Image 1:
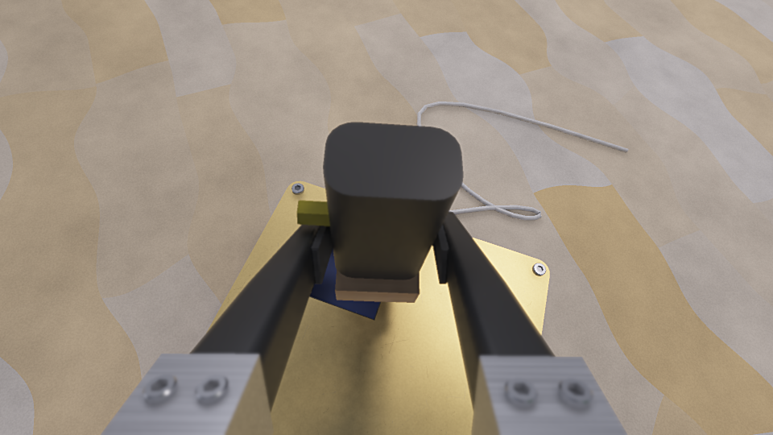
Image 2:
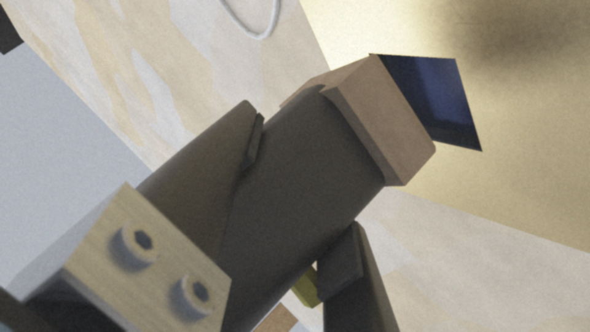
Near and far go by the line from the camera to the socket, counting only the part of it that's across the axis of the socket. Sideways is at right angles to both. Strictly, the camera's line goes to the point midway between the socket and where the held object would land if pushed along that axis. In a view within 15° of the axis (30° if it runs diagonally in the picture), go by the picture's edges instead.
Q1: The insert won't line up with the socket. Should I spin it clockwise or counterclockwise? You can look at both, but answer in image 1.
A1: Spin it 18° clockwise.

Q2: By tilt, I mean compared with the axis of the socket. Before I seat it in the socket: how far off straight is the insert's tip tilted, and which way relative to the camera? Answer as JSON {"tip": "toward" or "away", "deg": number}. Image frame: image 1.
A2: {"tip": "away", "deg": 3}

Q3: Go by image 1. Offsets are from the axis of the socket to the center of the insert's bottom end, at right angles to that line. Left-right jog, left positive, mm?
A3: 10 mm

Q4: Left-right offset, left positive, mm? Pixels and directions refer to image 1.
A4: -10 mm

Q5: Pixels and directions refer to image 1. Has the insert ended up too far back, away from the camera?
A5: No

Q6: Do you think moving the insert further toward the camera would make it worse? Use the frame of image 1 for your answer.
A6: Yes
